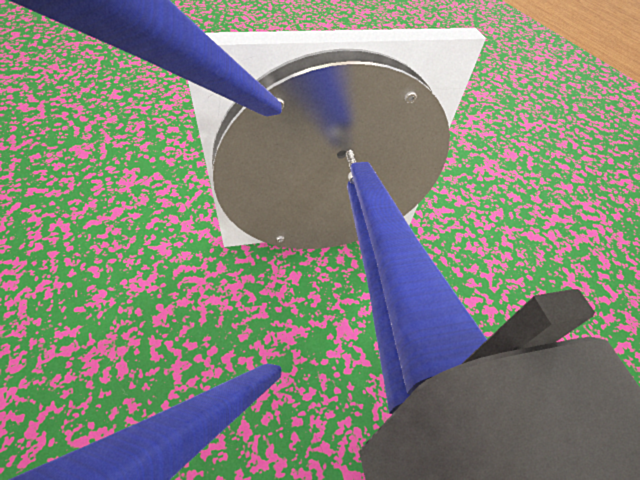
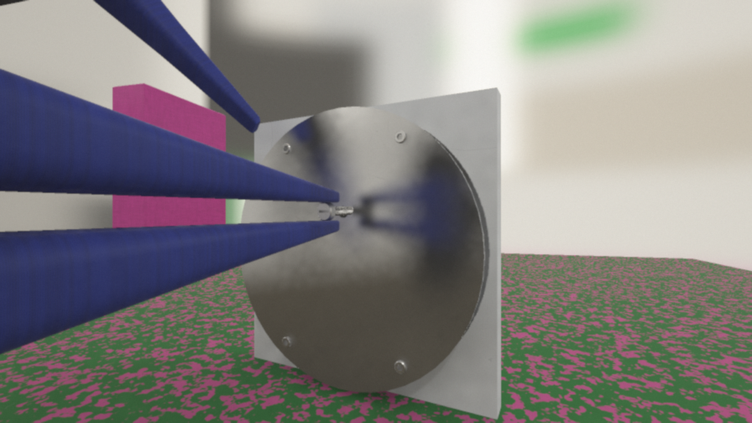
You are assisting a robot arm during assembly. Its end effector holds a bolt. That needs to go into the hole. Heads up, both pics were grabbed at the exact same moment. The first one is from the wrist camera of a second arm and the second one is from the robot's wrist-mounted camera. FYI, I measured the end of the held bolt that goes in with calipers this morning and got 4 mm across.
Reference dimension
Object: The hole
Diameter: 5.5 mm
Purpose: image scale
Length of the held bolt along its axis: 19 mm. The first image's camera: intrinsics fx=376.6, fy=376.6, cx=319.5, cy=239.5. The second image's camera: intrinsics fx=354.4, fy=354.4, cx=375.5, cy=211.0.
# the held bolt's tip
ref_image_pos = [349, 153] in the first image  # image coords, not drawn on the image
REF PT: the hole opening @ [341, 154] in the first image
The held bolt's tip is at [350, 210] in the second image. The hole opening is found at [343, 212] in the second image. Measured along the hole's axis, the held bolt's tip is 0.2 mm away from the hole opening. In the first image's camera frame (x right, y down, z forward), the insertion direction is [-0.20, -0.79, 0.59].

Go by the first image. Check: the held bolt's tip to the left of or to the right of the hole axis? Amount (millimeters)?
Right, 3.9 mm

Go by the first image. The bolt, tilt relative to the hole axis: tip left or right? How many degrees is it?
Right, 3 deg

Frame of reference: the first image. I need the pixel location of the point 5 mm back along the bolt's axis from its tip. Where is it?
[351, 159]

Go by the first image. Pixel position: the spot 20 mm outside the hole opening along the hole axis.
[351, 181]

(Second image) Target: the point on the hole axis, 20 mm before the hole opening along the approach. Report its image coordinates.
[316, 212]

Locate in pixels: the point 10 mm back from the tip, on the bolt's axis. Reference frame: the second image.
[337, 211]

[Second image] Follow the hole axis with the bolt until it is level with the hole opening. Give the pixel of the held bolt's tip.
[350, 210]

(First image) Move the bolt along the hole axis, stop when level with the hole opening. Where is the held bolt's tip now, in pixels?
[349, 152]

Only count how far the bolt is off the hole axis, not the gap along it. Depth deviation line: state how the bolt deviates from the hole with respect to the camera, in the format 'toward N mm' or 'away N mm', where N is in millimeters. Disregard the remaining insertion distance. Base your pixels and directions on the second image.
toward 3.9 mm

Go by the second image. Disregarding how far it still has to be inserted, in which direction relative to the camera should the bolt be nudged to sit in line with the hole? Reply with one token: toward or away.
away
